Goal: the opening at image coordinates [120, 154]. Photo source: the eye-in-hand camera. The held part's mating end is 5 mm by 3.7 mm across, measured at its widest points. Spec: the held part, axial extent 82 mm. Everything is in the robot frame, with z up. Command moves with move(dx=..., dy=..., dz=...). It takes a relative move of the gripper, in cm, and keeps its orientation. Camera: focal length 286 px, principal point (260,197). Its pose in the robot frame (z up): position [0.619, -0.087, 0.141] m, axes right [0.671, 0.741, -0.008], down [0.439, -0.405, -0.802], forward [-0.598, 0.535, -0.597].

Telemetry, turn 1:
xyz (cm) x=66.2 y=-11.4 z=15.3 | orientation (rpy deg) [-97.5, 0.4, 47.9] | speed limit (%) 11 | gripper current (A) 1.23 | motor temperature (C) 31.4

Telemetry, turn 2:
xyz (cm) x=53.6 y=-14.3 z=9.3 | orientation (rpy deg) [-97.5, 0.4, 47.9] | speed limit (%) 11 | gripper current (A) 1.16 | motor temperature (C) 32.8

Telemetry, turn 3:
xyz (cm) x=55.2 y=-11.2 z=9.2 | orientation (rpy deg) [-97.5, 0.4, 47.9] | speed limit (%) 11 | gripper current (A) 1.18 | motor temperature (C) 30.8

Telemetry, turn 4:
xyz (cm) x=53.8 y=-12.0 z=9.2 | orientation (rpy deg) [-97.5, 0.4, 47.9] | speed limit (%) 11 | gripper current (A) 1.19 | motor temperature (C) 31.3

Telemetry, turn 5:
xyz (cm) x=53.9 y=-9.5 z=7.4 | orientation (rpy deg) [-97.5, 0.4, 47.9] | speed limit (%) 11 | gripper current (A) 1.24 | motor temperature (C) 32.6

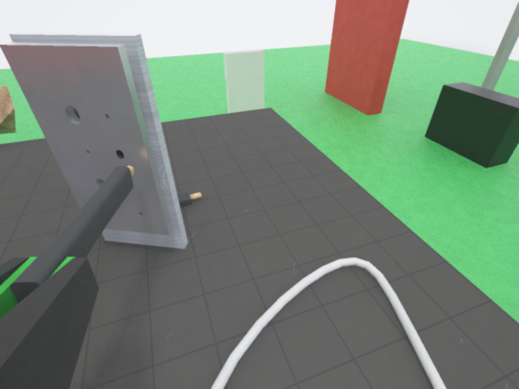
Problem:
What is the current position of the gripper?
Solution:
x=53.9 y=-9.5 z=7.4
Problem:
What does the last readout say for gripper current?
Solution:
1.24 A
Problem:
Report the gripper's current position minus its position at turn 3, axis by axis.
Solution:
x=-1.3 y=1.7 z=-1.8
